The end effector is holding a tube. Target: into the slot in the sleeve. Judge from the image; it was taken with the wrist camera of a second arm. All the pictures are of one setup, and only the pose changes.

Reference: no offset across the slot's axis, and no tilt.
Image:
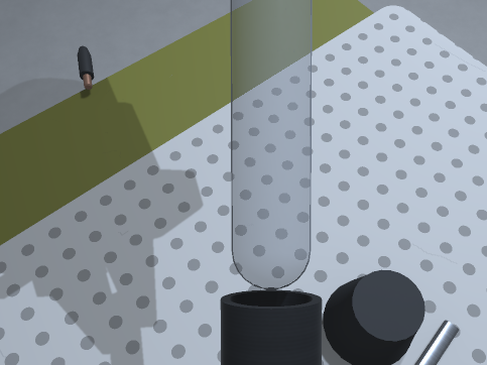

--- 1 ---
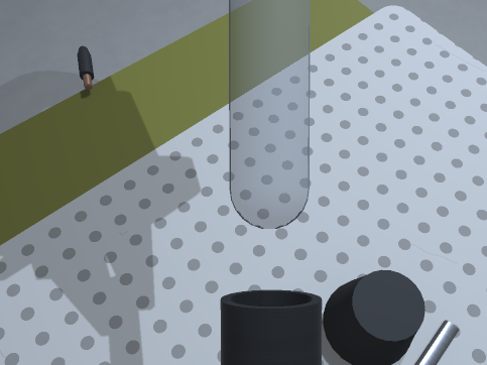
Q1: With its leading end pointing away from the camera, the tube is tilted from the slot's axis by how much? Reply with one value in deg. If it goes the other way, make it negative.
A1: 0

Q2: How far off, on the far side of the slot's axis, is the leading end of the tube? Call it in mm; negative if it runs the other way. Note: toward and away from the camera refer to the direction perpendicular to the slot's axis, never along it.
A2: +0.1

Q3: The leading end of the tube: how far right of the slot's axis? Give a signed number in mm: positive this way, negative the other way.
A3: -0.3

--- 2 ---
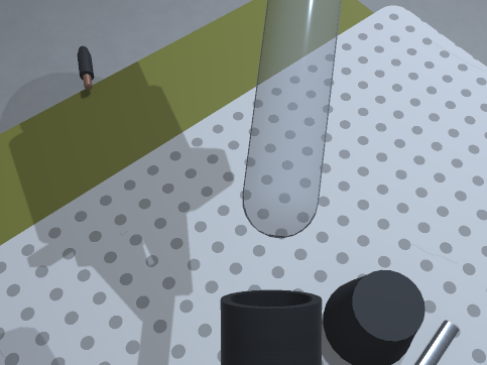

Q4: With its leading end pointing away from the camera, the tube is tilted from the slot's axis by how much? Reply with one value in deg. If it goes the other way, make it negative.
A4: -7

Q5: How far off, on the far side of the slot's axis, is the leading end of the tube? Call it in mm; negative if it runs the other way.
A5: +1.7

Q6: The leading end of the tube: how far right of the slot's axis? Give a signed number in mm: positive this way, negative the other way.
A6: +0.7

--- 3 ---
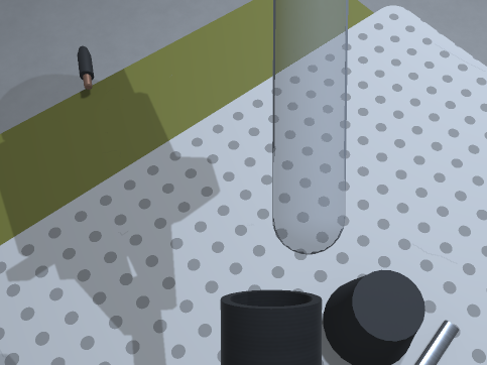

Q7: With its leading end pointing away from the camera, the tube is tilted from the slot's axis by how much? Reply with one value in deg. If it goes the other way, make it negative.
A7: 0

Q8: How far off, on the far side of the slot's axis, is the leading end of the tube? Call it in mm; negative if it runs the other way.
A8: +6.3

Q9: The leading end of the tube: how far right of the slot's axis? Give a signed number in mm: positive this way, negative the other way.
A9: +6.0

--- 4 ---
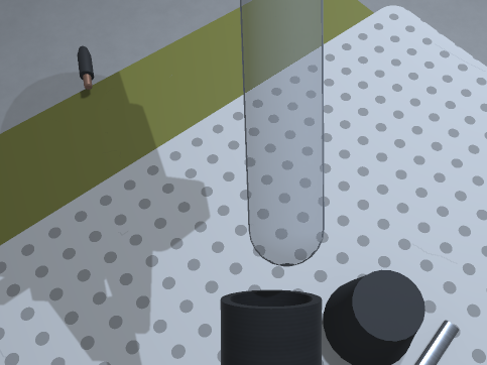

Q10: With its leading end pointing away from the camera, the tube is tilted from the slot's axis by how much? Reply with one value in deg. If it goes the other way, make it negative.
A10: +7

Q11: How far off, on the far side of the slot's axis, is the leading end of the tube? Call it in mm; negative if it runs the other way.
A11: +3.8

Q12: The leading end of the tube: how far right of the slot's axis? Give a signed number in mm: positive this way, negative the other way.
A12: +2.6

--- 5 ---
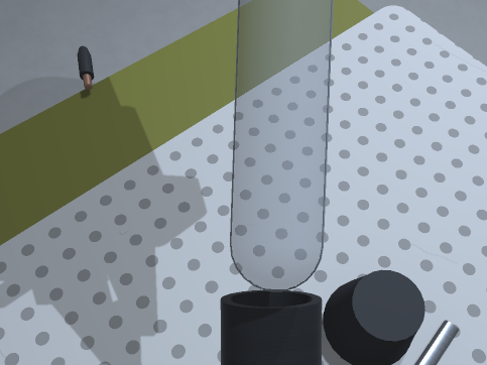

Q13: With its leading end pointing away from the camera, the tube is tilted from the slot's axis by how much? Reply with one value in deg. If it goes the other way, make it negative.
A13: -1

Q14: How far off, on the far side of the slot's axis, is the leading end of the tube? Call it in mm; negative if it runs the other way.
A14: -9.4

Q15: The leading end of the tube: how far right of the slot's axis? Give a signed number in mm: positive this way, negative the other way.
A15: +0.5

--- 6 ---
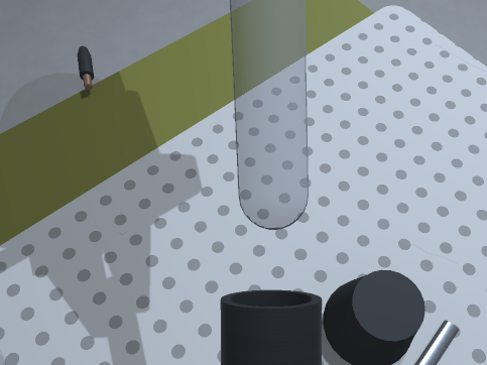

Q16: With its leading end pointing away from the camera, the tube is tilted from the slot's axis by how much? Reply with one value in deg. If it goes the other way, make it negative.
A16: +6

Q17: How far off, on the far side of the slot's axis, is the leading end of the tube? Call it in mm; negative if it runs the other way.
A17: +9.1

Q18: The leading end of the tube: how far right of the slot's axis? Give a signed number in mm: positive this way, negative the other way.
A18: +0.6

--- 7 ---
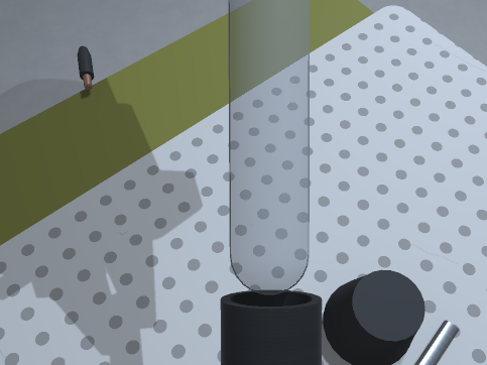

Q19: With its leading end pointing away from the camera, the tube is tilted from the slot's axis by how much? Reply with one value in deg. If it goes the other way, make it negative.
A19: 0

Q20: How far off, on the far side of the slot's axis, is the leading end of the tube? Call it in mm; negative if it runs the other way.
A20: -0.1

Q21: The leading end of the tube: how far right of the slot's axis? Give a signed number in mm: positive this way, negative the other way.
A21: -0.3
